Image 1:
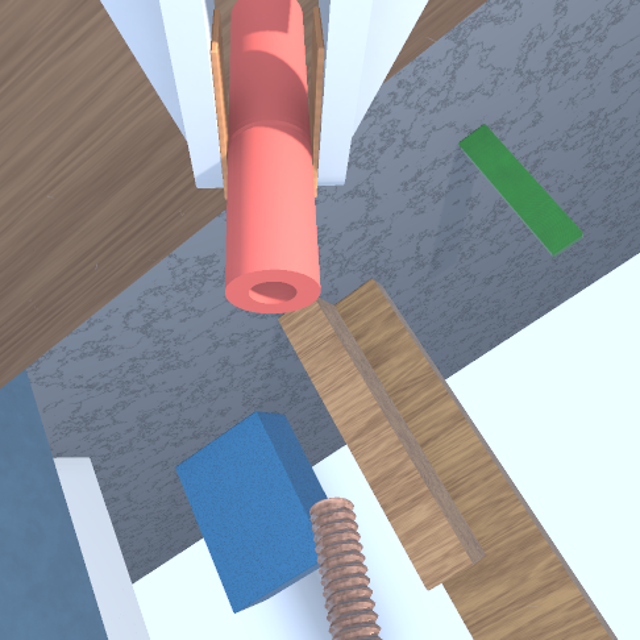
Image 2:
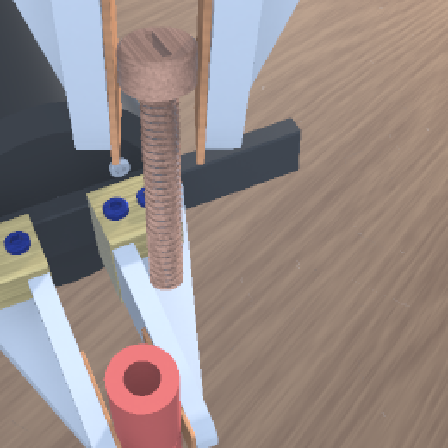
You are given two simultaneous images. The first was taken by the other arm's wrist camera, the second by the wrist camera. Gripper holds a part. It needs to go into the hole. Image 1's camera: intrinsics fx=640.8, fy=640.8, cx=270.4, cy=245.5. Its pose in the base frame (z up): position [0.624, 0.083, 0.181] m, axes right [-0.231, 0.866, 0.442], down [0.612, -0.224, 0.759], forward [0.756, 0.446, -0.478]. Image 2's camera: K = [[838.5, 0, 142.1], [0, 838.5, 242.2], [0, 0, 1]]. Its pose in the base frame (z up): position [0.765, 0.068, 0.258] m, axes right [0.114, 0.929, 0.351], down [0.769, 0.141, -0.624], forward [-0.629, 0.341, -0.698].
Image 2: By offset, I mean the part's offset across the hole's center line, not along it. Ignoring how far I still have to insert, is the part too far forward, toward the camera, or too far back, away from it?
It's too far back.
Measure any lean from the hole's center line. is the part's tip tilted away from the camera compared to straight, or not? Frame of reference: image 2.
no
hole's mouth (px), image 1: [272, 293]
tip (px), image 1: [331, 507]
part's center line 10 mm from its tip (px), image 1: [350, 606]
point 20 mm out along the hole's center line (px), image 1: [276, 445]
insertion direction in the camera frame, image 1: [-0.02, -0.85, 0.52]
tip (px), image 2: [166, 279]
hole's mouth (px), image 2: [142, 378]
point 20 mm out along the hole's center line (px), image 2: [135, 325]
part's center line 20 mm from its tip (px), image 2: [161, 167]
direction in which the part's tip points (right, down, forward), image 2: [0.05, 0.75, 0.66]
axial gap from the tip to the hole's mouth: 27 mm
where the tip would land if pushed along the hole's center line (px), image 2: [170, 357]
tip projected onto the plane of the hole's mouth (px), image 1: [317, 285]
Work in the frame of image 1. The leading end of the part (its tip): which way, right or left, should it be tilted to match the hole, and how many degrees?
Right, 6.6°
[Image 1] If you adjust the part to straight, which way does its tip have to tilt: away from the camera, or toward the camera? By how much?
Toward the camera, 15.6 degrees
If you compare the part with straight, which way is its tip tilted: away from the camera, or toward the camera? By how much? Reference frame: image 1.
Away from the camera, 15.6 degrees
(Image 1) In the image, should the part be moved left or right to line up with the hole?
Left
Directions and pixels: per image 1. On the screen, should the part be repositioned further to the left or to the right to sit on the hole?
It should be repositioned further to the left.
